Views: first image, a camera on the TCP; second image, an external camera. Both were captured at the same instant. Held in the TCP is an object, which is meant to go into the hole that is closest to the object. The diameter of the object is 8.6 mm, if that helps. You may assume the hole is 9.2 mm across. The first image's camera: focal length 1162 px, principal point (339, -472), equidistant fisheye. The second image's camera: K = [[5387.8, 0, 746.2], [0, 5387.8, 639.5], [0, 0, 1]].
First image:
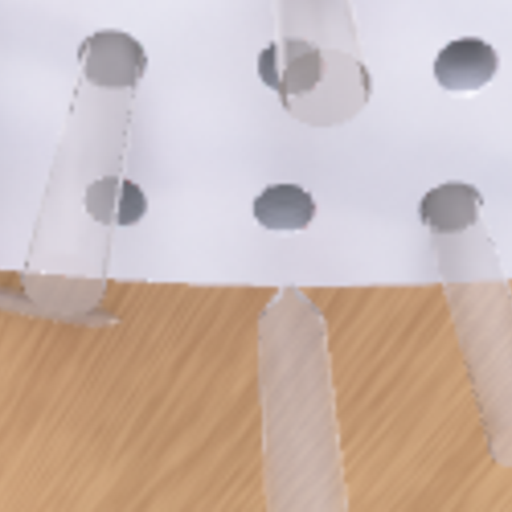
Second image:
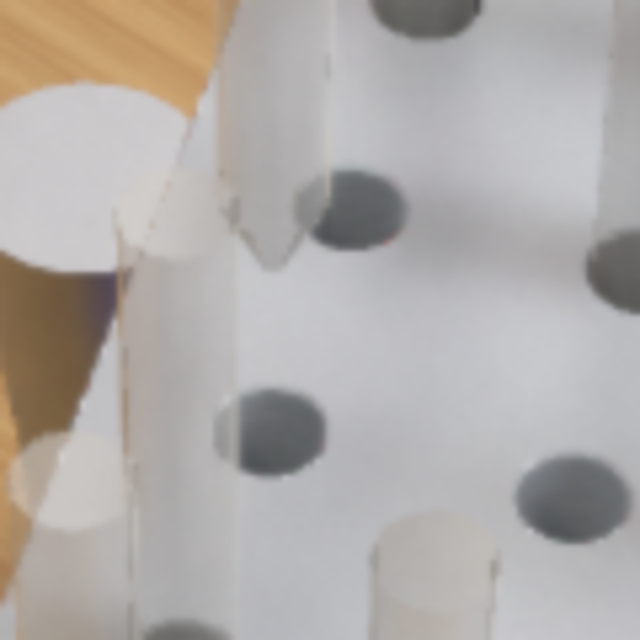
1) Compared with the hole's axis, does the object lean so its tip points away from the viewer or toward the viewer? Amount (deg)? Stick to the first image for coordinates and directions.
0 degrees
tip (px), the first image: (288, 289)
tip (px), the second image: (272, 261)
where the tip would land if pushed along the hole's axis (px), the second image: (271, 428)
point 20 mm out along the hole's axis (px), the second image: (270, 266)
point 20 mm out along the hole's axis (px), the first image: (290, 288)
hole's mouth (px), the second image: (269, 429)
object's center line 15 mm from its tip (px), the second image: (273, 130)
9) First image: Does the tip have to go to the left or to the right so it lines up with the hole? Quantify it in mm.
0 mm
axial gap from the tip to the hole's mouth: 20 mm
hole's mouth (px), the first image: (284, 210)
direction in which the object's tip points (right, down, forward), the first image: [-0.08, -0.02, 1.00]
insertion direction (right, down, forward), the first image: [-0.08, -0.02, 1.00]
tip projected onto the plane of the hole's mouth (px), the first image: (282, 209)
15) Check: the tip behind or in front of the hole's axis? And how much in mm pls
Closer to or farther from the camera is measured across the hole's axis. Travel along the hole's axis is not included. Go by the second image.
0 mm
